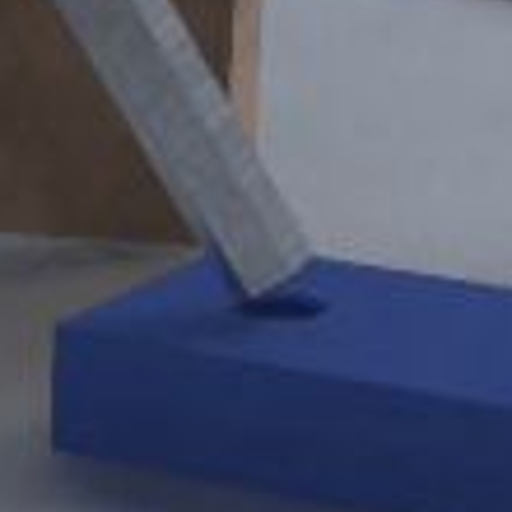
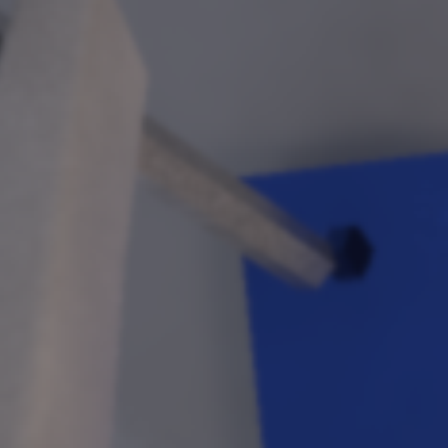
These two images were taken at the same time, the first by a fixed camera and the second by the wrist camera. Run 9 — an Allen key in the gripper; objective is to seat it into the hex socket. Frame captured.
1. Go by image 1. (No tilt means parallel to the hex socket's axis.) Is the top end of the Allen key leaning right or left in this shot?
Left.
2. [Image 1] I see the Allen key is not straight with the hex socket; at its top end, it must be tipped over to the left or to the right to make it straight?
It must be tipped to the right.
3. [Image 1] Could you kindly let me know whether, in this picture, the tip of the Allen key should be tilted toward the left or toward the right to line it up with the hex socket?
The tip should be tilted toward the left.
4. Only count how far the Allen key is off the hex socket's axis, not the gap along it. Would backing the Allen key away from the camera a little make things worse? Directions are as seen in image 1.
No
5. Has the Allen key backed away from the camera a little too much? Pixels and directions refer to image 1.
No
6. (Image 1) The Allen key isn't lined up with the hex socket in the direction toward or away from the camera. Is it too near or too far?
Too near
